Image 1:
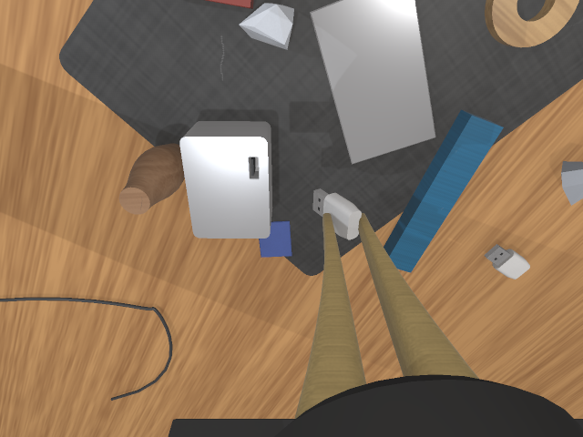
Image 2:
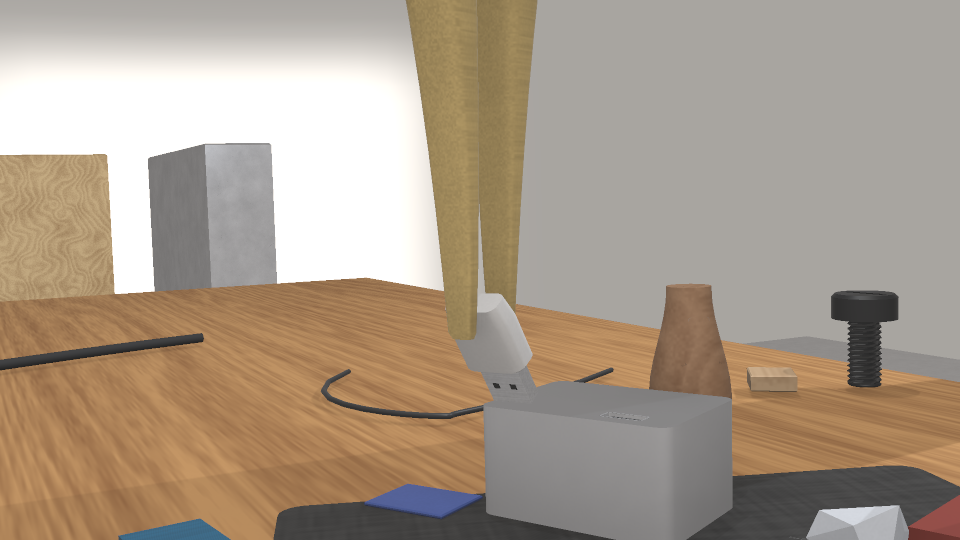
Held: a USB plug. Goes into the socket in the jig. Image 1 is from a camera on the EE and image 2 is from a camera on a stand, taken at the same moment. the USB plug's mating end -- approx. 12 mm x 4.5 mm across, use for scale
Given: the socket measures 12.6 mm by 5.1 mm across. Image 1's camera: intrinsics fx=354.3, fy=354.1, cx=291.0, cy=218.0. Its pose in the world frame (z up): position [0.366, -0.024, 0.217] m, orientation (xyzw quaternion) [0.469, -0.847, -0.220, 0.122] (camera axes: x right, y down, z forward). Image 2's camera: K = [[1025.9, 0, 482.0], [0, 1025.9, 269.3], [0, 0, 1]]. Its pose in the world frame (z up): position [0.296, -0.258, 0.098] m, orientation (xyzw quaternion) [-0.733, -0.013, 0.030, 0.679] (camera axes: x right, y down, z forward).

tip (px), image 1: (316, 199)
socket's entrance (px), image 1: (253, 168)
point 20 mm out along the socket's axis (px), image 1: (250, 182)
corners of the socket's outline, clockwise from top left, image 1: (248, 157), (258, 157), (258, 178), (249, 178)
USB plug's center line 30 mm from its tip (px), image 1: (352, 224)
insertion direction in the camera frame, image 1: [0.00, -0.49, 0.87]
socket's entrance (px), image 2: (624, 416)
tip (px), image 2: (516, 397)
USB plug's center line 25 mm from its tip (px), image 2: (482, 322)
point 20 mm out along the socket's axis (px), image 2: (623, 346)
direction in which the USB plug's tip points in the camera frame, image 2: [0.35, 0.81, 0.47]
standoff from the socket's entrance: 10.4 mm
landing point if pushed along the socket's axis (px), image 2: (517, 436)
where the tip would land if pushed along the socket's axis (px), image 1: (315, 191)

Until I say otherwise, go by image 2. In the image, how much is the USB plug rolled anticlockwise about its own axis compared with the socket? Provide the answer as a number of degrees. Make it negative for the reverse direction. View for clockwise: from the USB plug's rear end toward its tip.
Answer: 0

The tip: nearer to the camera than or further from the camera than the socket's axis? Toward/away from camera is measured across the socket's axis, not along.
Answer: nearer

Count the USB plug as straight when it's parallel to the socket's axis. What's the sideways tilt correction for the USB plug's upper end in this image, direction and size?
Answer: Right, 17°

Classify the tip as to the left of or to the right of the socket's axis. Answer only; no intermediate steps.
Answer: left

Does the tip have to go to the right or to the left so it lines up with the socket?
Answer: right

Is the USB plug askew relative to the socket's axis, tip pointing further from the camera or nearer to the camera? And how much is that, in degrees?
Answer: further, 27 deg

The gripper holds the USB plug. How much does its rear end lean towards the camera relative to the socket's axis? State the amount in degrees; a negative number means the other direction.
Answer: 27
